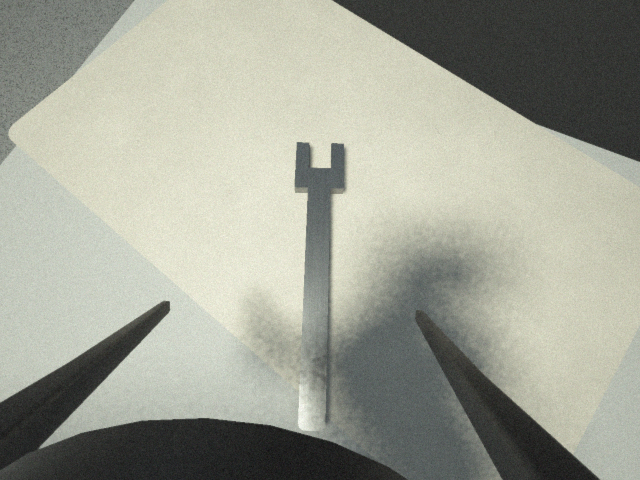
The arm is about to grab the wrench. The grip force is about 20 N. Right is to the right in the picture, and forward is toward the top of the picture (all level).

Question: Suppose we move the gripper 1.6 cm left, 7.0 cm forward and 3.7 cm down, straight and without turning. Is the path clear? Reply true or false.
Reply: true

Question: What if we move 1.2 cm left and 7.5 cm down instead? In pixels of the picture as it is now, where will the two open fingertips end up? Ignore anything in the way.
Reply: (197, 322) and (362, 328)

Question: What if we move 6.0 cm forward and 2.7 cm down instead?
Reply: (204, 195) and (392, 202)

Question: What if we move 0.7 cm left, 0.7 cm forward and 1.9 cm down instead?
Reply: (171, 296) and (387, 304)

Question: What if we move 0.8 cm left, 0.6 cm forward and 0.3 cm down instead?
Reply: (155, 290) and (392, 299)

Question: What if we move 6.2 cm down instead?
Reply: (212, 320) and (386, 326)

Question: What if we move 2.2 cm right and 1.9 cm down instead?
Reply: (235, 311) and (453, 319)

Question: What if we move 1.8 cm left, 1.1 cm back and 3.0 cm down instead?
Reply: (153, 338) and (362, 345)
